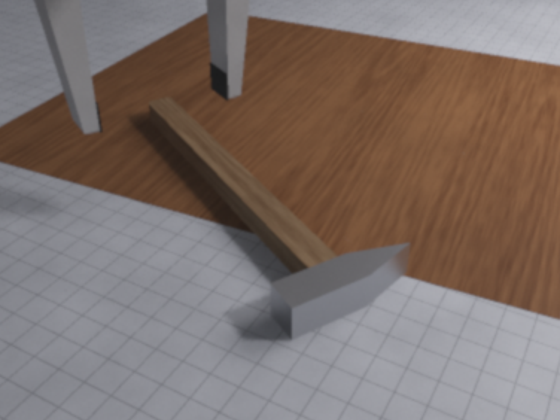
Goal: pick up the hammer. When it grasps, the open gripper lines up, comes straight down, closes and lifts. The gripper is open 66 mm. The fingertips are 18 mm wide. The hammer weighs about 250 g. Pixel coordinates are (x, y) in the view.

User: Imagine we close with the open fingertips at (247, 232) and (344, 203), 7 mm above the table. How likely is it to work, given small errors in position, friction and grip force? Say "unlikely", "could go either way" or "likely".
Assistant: likely
